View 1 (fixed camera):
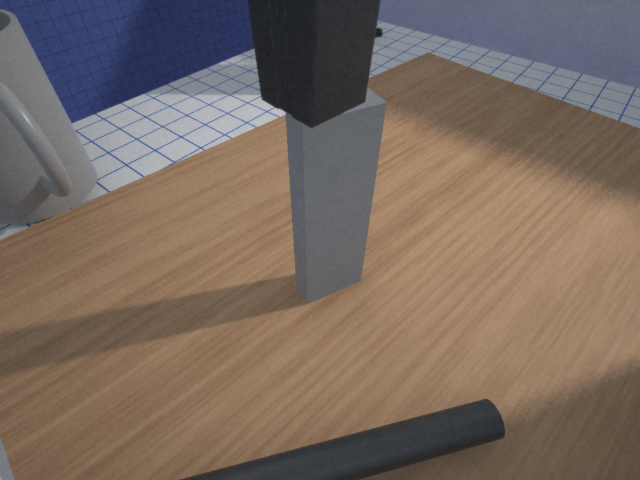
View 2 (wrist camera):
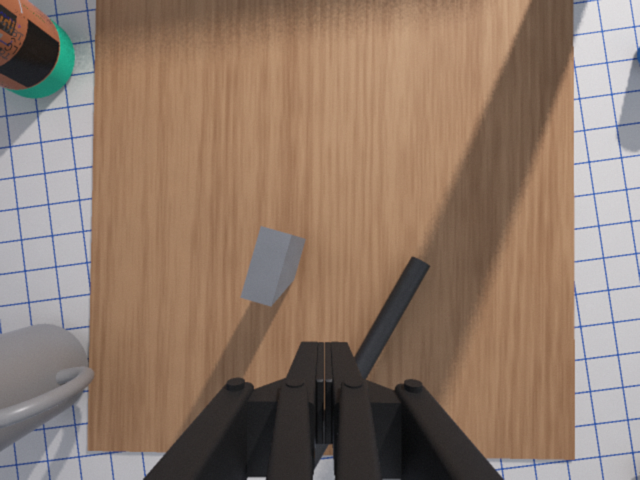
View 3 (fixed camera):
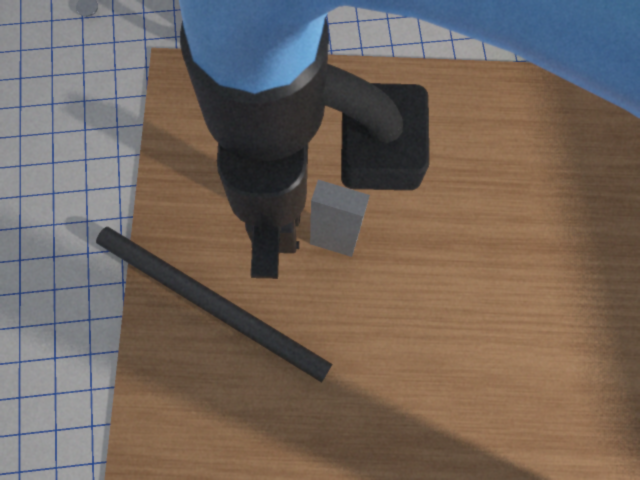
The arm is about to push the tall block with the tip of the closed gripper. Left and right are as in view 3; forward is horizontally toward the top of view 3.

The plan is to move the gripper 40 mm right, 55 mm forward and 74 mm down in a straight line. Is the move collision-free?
No
